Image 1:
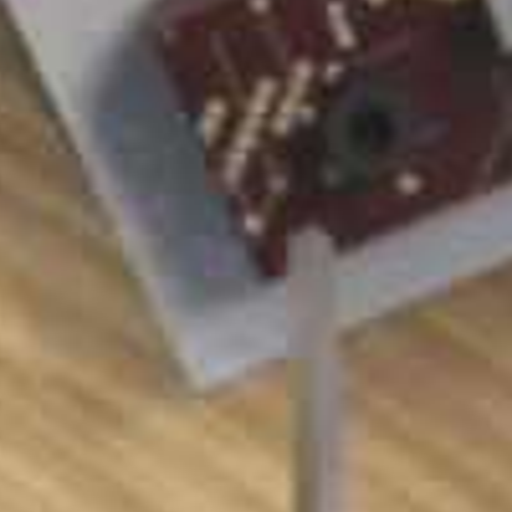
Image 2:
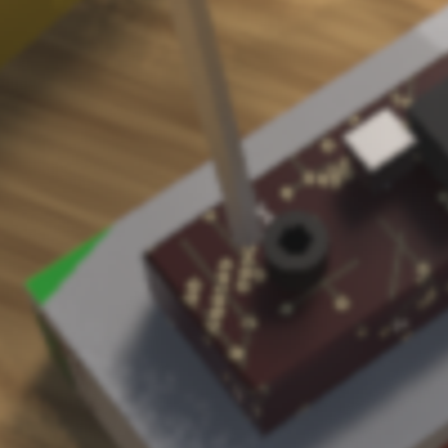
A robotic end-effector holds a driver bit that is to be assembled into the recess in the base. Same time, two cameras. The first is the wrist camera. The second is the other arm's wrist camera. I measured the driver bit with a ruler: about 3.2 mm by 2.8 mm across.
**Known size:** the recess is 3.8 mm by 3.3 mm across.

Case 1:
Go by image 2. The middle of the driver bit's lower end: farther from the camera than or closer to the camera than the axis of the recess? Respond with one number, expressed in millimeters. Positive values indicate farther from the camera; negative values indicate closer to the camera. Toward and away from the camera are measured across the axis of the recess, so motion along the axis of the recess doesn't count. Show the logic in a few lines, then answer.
Image 2: tip at [247, 233], recess at [295, 240]
Image 1: tip at [310, 247], recess at [371, 129]
Let g be the gap along the axis, d the offset away from image 2's camera, and s the offset to the right in image 2
s ≈ -4.3 mm
In image 2 it looks 1.0 mm out along the axis: 0.46 g + 0.89 d + 0.02 s = 1.0
In image 1 it looks 5.9 mm out along the axis: 0.31 g - 0.87 d + 0.38 s = 5.9
Solving: g = 11.3 mm, d = -4.6 mm
=> -4.6

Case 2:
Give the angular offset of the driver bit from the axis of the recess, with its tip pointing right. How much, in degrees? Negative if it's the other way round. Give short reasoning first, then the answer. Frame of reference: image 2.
Tip at [247, 233]
30 mm back along its center line: [209, 86]
If it were straight, that would be at [223, 59]
The difference has a component of 16.6 px left
At about 12.7 px/mm, that's 16.6 / 12.7 = 1.3 mm
Its back end leans asin(1.3 / 30) = 2° that way, so its tip points right
=> +2

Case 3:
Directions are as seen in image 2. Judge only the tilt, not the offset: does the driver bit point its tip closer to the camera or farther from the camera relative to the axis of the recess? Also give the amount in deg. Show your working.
If it were straight, the driver bit would be seen about 28° from end-on
It's seen about 24° from end-on
Its back end leans 28 - 24 = 4° closer to the camera, so its tip points farther from the camera
=> Farther, 4 degrees

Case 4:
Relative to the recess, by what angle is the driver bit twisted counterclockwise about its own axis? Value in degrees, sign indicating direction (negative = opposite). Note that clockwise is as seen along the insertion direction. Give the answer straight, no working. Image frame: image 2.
-22

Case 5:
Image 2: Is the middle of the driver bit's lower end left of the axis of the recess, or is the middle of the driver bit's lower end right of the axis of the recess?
Left

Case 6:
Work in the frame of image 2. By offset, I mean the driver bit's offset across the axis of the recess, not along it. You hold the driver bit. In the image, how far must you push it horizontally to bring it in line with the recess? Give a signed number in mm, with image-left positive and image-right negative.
-4.3 mm
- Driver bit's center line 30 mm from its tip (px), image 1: [317, 479]
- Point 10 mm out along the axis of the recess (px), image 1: [384, 178]
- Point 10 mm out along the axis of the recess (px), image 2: [290, 190]
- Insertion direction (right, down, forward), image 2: [0.03, 0.43, 0.90]
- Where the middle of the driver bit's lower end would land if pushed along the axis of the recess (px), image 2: [255, 288]
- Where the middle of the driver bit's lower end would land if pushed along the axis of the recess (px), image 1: [299, 189]

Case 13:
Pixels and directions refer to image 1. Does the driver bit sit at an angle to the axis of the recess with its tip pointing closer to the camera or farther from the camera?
Closer

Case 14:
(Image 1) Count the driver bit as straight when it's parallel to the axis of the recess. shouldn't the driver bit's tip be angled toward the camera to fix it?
no
